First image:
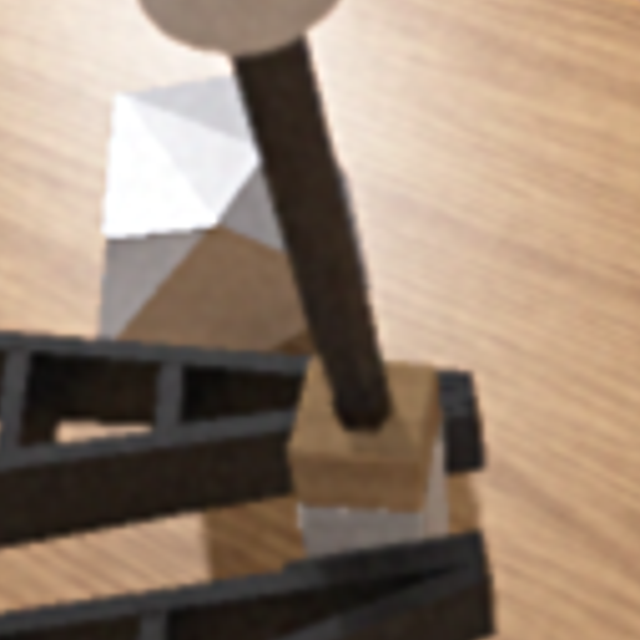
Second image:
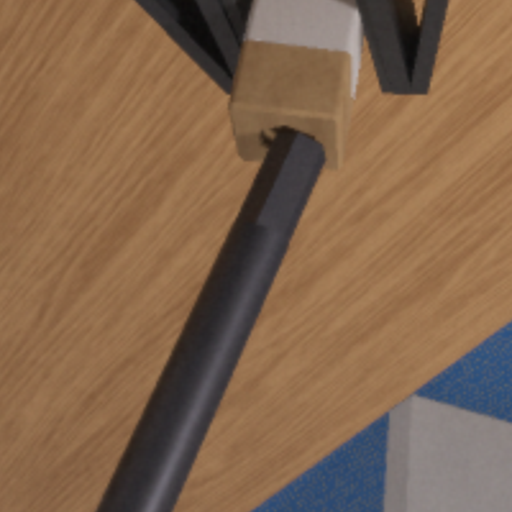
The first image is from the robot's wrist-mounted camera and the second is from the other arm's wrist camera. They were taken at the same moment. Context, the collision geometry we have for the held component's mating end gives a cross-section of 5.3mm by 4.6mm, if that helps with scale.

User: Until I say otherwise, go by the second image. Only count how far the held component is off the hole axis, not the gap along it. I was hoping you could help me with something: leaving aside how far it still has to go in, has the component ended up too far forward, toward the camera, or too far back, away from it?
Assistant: forward

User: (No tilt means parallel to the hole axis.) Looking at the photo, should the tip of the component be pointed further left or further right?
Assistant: It should be pointed further left.

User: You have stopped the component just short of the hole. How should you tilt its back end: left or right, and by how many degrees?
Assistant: Right, 12°

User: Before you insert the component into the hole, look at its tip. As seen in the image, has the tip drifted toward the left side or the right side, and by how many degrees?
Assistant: The right side, 12 degrees

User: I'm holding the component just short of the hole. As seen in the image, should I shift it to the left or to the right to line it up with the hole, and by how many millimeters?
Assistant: To the left, 1 mm

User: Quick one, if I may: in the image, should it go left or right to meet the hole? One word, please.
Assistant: left

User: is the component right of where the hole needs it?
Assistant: yes
